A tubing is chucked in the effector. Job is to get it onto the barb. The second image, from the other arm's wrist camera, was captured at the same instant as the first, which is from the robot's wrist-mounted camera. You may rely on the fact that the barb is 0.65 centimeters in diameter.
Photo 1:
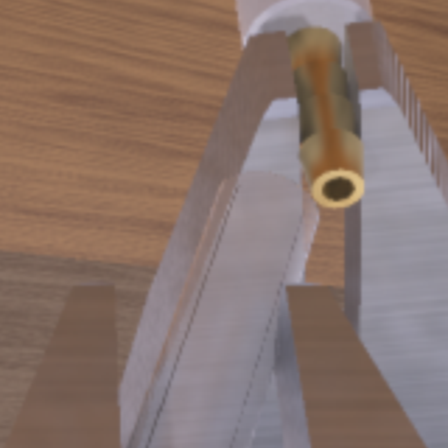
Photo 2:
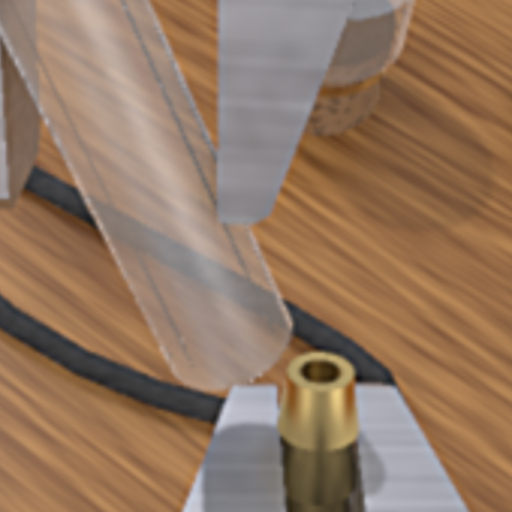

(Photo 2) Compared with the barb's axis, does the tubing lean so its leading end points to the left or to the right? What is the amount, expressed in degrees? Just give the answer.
Right, 20 degrees
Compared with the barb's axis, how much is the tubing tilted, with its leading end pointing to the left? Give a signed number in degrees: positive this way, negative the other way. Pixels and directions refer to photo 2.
-20
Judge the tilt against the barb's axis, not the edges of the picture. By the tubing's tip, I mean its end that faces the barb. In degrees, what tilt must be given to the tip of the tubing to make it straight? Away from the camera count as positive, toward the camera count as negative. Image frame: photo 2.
-8°
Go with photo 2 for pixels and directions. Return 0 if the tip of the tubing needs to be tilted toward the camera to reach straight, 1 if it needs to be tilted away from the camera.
0
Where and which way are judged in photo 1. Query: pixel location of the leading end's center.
(269, 202)
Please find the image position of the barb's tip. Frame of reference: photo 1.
(338, 189)
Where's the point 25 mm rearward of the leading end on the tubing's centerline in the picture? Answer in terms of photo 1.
(196, 425)
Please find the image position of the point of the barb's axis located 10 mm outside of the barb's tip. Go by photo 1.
(352, 264)
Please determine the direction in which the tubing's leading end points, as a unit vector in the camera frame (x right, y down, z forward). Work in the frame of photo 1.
[0.34, -0.71, 0.62]
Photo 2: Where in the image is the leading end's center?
(231, 345)
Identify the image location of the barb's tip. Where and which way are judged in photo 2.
(320, 371)
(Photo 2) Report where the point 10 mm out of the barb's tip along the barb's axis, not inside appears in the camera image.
(325, 260)
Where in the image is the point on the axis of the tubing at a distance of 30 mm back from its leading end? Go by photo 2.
(81, 30)
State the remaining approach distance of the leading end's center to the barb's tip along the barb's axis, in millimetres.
1.8 mm
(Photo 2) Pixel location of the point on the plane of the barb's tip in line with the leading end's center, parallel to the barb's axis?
(231, 365)
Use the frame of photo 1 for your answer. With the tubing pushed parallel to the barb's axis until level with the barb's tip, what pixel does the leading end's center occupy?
(267, 189)
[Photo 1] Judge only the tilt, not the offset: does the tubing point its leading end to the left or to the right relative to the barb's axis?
Right
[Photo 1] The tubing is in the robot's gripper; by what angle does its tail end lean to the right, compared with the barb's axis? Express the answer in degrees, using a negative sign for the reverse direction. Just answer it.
-21
